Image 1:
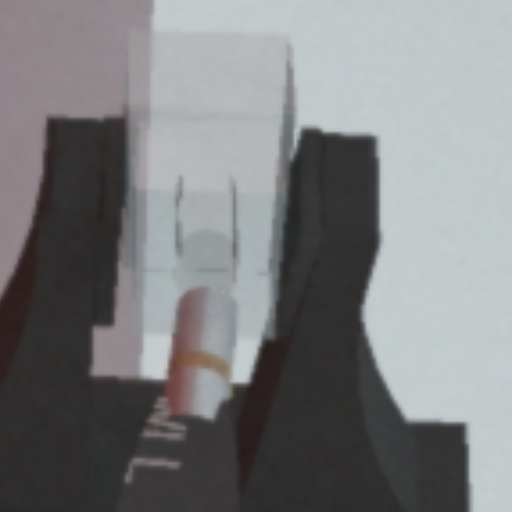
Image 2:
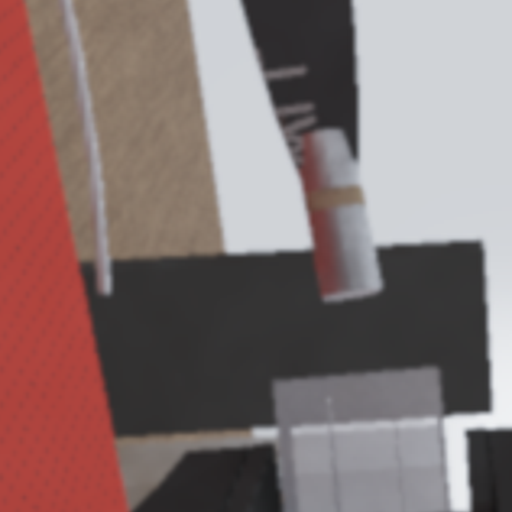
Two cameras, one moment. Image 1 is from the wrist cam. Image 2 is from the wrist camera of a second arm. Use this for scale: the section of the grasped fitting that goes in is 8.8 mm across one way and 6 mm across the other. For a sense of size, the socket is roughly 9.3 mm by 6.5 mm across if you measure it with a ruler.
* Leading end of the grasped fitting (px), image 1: (207, 315)
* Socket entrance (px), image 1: (205, 267)
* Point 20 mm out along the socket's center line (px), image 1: (206, 389)
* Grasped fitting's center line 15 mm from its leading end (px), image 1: (192, 436)
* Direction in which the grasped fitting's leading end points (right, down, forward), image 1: [0.12, -0.82, 0.56]
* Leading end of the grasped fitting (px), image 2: (352, 294)
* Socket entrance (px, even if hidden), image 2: (360, 394)
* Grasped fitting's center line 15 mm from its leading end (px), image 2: (324, 147)
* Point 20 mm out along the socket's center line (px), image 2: (342, 201)
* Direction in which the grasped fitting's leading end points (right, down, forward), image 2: [0.17, 0.98, 0.08]
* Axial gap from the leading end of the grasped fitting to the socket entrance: 11 mm
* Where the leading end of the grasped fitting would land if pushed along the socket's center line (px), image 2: (361, 397)
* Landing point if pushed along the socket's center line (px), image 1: (207, 253)

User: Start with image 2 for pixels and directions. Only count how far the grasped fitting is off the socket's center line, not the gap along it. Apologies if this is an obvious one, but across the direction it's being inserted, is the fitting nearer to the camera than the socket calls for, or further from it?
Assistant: further

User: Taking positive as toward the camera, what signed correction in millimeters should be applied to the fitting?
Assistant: +2 mm

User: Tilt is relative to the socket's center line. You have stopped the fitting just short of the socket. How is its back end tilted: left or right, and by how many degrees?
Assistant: Left, 5.3°

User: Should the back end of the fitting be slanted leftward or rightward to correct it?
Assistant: It should be slanted rightward.

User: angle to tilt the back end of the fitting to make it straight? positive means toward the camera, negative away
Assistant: -11.5°

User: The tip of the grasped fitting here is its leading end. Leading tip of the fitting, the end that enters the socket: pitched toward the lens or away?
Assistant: Away

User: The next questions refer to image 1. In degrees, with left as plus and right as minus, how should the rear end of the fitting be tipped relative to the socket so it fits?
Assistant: -5.6°

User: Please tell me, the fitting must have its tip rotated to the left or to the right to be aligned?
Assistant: To the left.
